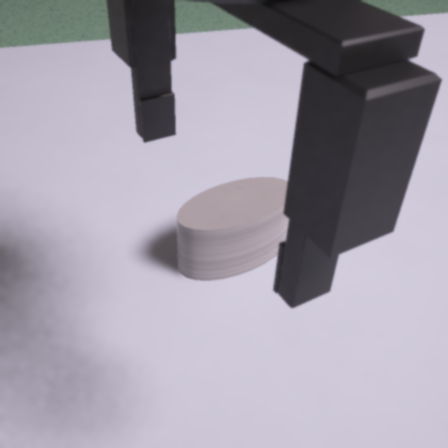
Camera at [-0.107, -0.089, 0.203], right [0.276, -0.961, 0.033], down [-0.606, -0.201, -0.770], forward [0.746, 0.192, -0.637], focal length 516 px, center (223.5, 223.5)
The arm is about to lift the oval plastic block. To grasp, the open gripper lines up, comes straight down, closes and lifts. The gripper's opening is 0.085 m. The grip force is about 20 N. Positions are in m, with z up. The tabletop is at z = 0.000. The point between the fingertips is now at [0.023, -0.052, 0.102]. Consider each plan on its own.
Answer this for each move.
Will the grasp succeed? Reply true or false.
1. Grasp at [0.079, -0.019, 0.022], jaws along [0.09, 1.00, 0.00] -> false
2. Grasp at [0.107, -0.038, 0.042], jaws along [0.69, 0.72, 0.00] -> false
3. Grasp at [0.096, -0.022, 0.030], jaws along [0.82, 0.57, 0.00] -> true
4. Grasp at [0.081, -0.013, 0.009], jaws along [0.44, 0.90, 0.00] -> false
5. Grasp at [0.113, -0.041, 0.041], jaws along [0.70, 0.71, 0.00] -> false
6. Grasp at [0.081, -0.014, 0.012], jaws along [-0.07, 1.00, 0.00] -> false
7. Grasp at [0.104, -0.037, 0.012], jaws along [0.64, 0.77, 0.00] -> true
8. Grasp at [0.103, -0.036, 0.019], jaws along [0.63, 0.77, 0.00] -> true
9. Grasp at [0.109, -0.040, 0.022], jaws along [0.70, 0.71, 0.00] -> true
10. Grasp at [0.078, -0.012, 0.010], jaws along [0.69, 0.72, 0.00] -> false
